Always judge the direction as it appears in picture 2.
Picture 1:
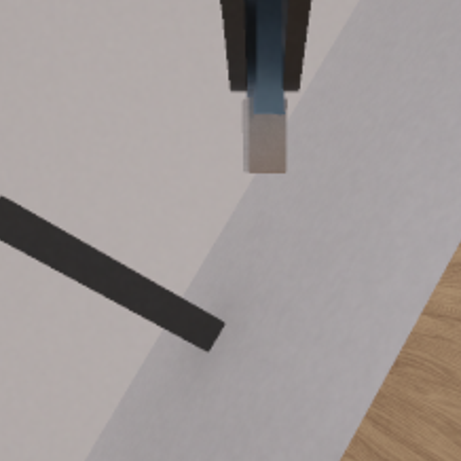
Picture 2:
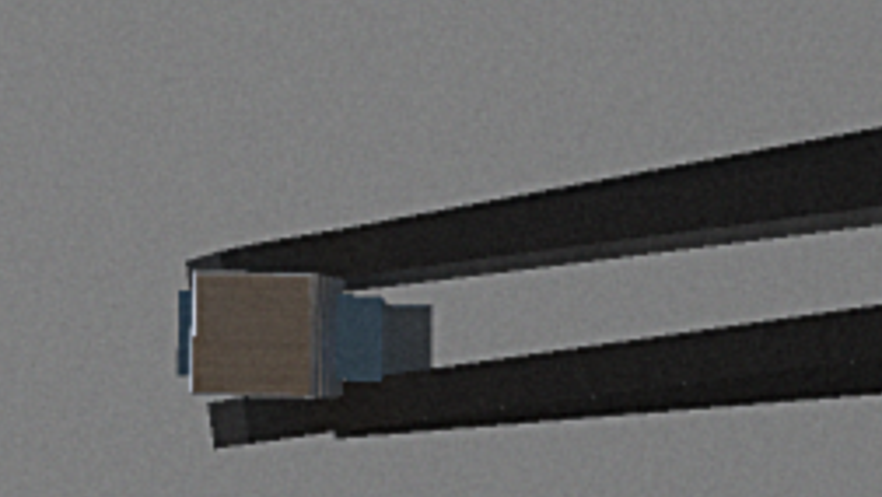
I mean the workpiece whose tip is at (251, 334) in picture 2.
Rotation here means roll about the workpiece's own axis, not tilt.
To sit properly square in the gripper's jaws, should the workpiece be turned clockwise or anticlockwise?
anticlockwise
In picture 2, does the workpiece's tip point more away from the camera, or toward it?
toward
